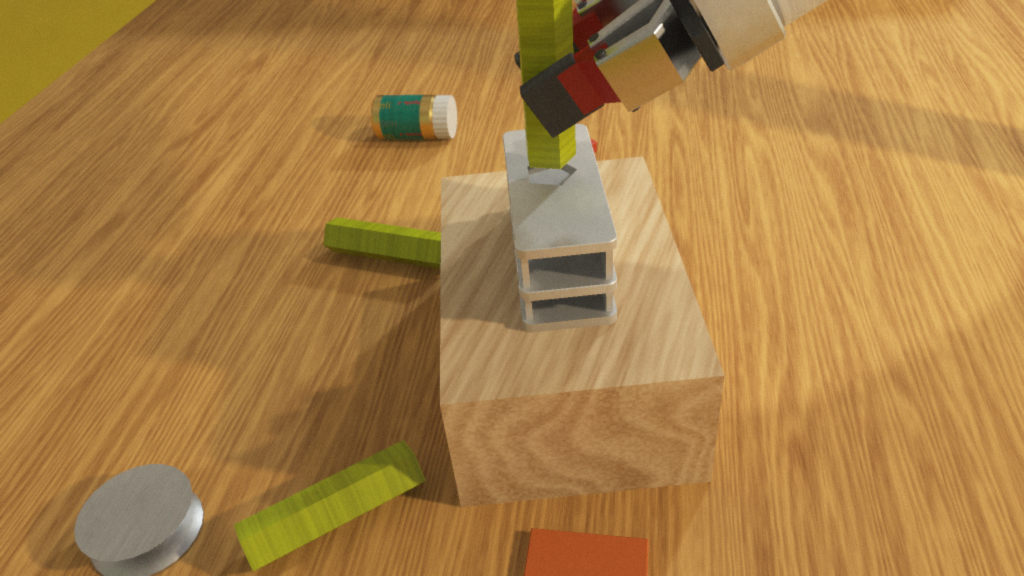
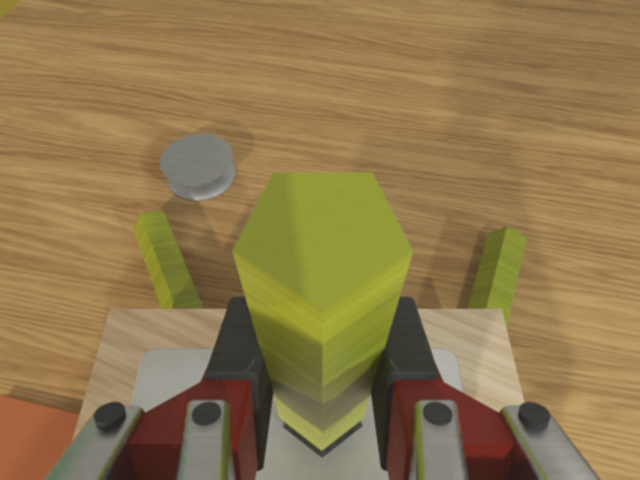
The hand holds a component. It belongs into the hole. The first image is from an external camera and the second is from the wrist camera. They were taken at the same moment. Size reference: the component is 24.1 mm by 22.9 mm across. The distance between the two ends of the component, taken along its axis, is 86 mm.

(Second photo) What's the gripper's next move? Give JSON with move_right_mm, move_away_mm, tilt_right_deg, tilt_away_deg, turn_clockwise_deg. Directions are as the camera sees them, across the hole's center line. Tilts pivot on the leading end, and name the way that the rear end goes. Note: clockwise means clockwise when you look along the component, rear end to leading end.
{"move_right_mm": 0.1, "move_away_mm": 0.0, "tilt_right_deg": 0, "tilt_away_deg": 0, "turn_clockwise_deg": 0}
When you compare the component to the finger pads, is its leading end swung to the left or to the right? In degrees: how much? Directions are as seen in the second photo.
0 deg
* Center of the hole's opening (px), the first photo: (550, 172)
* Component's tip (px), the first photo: (549, 156)
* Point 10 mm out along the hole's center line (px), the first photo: (549, 154)
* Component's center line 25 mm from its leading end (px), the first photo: (546, 108)
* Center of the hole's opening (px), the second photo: (322, 412)
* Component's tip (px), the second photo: (321, 404)
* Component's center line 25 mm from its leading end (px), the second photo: (321, 375)
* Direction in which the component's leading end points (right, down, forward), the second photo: [0.00, 0.56, 0.83]
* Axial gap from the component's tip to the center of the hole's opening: 8.6 mm
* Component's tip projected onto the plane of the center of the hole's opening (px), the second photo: (321, 412)
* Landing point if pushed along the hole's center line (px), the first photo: (550, 172)
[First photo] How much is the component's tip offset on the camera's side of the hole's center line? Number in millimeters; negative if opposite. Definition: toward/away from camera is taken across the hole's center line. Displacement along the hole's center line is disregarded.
0.1
